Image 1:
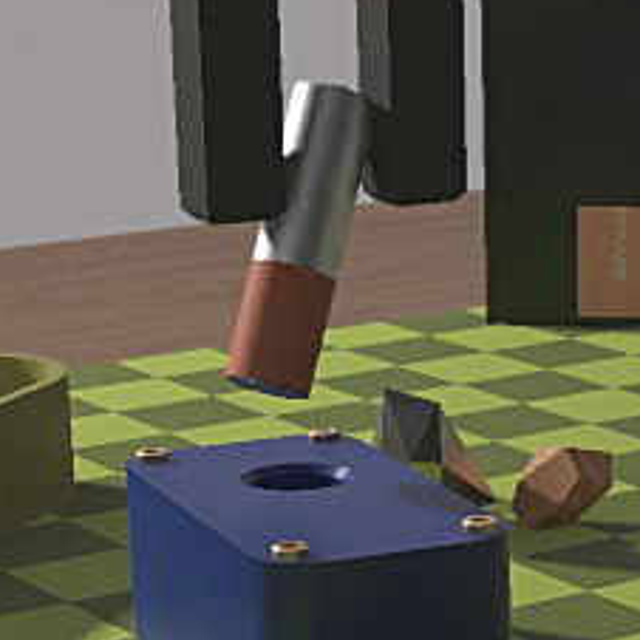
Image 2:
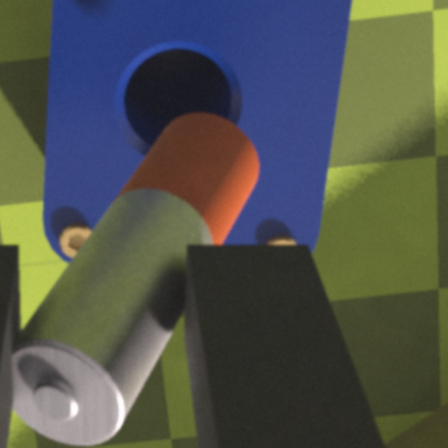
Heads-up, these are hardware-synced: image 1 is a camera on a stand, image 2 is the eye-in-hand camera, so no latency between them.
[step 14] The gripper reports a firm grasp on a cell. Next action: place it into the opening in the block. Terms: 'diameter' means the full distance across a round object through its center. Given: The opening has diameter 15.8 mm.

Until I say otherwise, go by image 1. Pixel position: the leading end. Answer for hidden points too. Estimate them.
(266, 389)
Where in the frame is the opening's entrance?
(296, 476)
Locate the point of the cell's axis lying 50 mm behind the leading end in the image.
(336, 95)
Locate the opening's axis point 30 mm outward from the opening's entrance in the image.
(289, 296)
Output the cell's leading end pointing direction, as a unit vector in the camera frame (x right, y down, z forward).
[-0.23, 0.97, -0.05]
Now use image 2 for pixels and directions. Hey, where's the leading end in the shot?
(208, 158)
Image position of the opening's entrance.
(178, 104)
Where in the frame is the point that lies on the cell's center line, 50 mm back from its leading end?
(58, 395)
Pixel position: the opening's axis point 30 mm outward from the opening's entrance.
(192, 177)
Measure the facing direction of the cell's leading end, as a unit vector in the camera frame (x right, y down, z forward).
[0.38, -0.53, 0.76]
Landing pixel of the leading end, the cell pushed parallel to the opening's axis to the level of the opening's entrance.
(200, 124)
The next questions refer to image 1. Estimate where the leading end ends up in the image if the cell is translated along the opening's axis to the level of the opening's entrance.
(270, 475)
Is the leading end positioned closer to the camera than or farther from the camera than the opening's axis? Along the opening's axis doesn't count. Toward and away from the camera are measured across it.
farther
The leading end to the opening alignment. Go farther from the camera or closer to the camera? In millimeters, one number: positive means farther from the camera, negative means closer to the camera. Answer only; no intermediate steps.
-1.5
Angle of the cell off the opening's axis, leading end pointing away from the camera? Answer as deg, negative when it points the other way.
-20
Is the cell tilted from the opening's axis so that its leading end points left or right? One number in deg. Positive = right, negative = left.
-16
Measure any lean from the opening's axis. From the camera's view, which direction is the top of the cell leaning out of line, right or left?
Right
